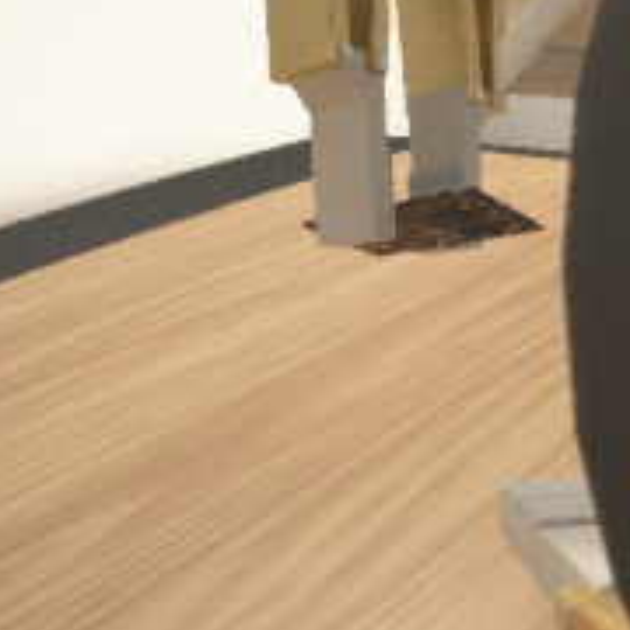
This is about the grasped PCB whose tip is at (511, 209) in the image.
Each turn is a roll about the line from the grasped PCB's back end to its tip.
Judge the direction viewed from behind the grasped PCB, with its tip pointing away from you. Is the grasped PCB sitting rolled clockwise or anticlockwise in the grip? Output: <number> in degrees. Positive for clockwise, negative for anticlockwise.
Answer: -13.1
